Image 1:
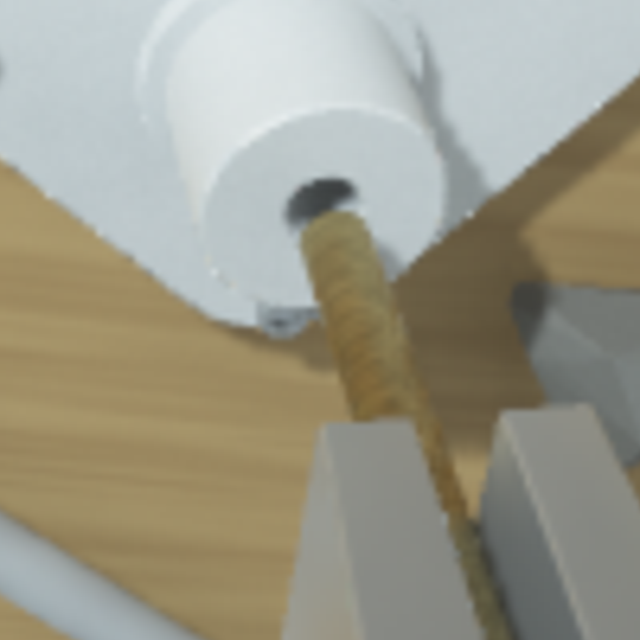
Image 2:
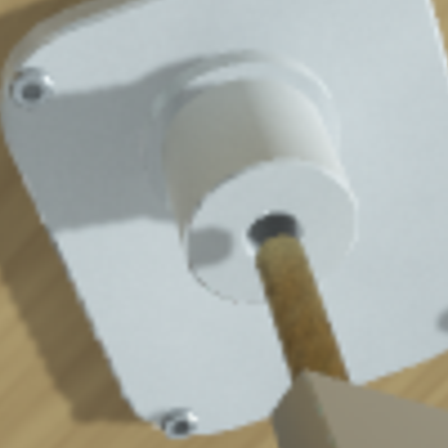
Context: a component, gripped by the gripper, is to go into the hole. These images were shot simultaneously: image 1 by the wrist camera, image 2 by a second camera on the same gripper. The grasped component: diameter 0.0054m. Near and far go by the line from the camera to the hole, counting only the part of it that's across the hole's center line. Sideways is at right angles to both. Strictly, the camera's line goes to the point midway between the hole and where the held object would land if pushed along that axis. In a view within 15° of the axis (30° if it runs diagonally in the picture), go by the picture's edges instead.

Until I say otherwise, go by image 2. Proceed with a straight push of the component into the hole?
Yes. It's lined up and straight, so slide it straight in.
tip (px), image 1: (334, 239)
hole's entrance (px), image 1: (324, 211)
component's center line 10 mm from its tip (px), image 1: (362, 324)
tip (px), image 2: (279, 256)
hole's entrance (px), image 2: (272, 236)
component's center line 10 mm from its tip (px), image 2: (299, 315)
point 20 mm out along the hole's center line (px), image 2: (312, 356)
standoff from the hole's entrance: 4 mm
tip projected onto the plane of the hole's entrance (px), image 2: (273, 236)
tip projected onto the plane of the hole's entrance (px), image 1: (324, 211)
